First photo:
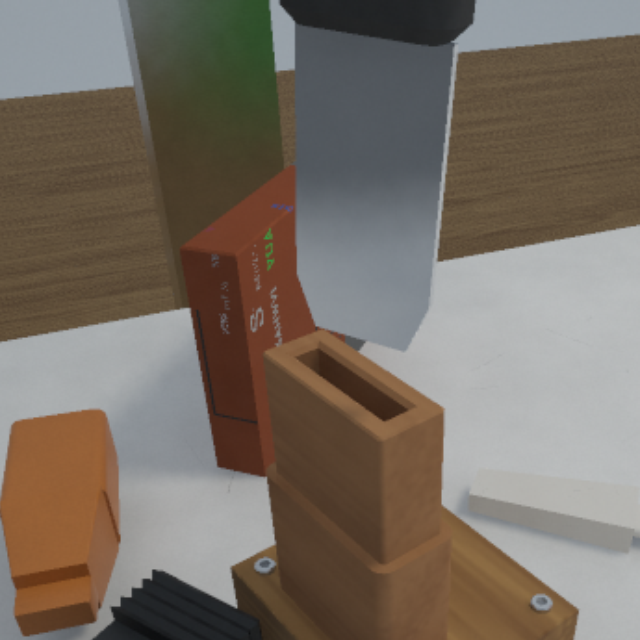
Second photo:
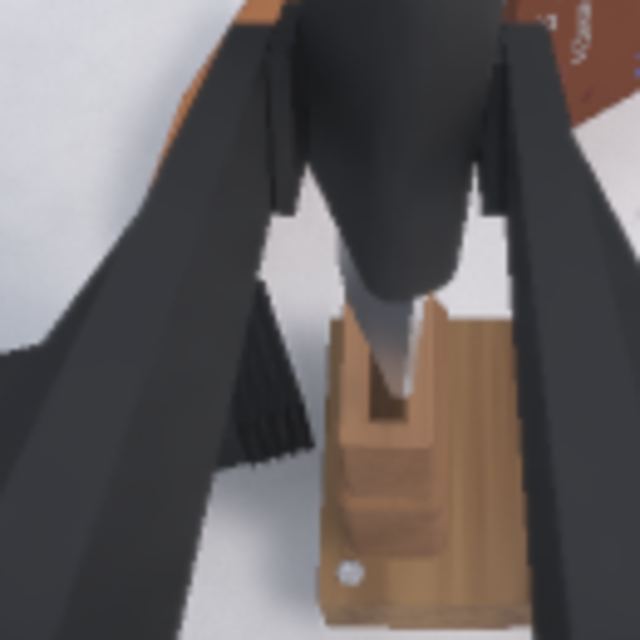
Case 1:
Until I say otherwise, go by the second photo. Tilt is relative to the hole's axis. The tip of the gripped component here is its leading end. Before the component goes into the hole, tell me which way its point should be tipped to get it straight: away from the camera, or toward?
Toward
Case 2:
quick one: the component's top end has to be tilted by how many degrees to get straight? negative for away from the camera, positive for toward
-2.3°
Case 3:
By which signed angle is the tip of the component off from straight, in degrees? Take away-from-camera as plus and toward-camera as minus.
+2.3°
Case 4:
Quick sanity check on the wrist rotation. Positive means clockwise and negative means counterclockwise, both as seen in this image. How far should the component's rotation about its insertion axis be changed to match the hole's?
25.3°
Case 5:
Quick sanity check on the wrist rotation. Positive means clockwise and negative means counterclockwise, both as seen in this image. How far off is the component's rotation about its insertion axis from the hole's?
-25.3°
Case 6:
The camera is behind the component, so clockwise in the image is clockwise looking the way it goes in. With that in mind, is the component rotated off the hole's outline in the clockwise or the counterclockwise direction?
It's rotated off in the counterclockwise direction.
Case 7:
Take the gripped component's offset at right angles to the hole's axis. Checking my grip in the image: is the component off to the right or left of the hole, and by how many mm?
Left, 2 mm
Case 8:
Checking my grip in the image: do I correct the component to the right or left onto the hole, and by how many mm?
Right, 2 mm
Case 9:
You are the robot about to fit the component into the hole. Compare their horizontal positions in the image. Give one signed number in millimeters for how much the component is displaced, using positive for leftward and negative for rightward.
+2 mm
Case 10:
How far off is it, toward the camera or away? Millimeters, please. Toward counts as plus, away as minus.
+6 mm
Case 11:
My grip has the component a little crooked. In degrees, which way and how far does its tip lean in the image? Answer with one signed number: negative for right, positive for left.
3.5°
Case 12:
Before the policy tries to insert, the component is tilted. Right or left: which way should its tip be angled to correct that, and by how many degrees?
Right, 3.5 degrees
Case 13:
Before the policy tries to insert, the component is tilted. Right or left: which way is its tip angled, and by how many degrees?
Left, 3.5 degrees
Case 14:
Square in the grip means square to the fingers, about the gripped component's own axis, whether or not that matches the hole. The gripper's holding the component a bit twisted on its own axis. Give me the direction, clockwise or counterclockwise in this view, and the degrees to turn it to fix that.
Clockwise, 25.3°
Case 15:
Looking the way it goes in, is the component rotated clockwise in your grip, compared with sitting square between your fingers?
No
